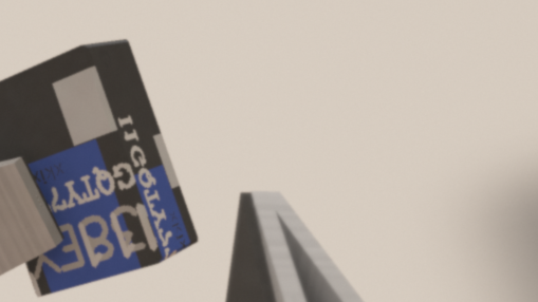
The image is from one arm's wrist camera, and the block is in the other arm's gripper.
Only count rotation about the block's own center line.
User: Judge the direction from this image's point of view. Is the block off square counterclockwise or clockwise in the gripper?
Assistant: clockwise

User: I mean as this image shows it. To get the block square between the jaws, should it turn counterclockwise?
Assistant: yes

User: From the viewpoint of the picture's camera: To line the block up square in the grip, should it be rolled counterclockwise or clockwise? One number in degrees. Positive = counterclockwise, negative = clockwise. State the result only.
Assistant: +12

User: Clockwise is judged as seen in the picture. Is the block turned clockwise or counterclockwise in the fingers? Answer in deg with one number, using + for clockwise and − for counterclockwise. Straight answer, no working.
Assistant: +12
